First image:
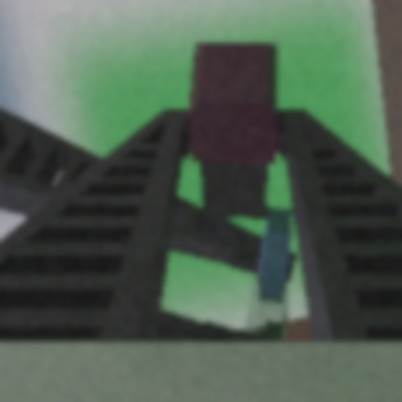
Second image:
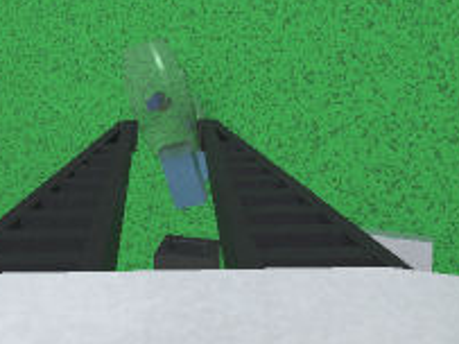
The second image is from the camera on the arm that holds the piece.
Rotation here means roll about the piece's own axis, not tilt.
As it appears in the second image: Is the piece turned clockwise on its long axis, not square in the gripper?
yes
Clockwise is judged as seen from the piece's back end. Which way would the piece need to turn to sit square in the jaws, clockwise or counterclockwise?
counterclockwise
